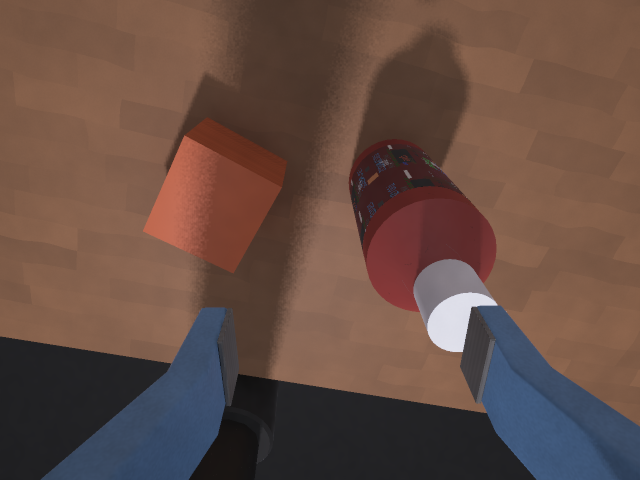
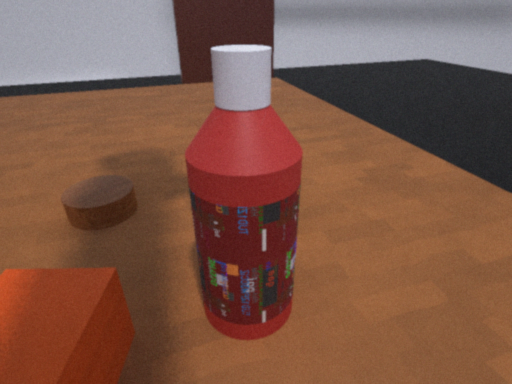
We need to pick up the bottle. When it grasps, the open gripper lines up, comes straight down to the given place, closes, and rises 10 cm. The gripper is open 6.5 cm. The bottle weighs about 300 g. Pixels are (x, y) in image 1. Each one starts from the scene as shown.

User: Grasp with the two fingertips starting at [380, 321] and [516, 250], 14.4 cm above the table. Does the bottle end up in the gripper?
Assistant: Yes

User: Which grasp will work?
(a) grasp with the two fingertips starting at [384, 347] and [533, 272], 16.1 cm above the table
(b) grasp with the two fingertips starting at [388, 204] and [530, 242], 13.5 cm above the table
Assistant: (a)

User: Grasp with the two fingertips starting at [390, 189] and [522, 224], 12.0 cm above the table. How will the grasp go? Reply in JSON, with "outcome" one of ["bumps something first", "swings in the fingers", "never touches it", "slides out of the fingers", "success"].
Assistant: {"outcome": "slides out of the fingers"}

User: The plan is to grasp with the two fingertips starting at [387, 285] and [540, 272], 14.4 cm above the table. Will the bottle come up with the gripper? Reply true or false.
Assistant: true

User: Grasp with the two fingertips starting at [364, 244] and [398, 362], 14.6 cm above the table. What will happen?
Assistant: The fingers miss it, and close on air.

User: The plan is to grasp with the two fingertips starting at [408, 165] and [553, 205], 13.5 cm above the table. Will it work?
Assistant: No.

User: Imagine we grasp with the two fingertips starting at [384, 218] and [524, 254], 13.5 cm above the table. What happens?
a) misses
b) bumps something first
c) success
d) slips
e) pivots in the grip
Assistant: d

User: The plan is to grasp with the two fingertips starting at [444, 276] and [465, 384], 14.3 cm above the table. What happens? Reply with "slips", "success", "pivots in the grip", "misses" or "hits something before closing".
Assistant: hits something before closing

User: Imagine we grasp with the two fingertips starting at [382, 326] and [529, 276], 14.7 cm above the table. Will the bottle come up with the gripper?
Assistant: Yes

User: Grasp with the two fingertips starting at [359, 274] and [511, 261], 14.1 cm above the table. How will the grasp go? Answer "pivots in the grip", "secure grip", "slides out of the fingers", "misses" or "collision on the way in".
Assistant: secure grip
